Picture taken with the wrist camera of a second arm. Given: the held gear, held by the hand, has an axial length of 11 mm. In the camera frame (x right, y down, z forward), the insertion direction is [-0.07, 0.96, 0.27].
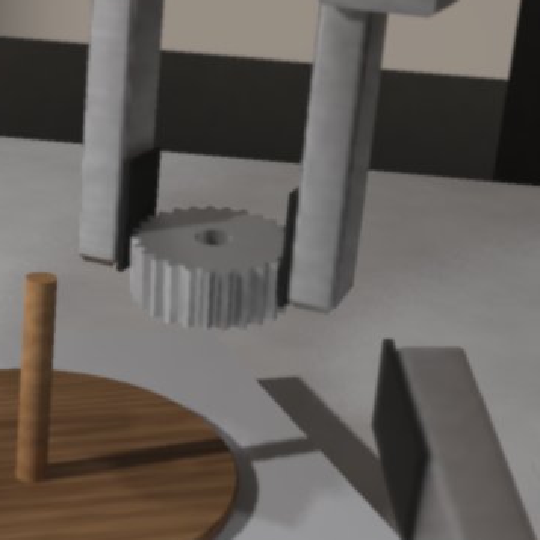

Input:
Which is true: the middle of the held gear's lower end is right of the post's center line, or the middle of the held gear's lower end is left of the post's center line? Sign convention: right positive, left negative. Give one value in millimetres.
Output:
34

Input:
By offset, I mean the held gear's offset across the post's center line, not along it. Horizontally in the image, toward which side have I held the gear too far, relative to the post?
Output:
The right.

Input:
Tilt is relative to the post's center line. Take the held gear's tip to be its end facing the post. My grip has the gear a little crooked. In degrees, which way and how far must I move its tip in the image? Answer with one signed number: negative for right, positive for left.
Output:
2.6°

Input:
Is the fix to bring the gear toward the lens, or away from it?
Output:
Away from the lens, 12 mm.

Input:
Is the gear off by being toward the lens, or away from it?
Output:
Toward the lens, 12 mm.

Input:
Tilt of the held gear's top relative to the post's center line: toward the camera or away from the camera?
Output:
toward

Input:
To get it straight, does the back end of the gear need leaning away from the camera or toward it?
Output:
Away from the camera

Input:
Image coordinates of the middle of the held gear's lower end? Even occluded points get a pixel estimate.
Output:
(210, 291)

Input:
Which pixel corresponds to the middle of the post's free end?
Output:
(41, 277)

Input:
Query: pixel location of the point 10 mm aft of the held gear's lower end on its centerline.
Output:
(213, 244)

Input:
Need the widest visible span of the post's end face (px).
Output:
32 px

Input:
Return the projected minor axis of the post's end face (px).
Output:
11 px

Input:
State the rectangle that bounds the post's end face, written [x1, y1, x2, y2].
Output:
[25, 271, 57, 283]

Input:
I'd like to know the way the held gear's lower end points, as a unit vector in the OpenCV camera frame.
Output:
[-0.02, 0.93, 0.36]

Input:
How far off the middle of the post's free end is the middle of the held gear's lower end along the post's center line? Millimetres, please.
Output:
4 mm

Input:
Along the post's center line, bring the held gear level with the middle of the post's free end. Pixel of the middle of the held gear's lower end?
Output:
(208, 312)
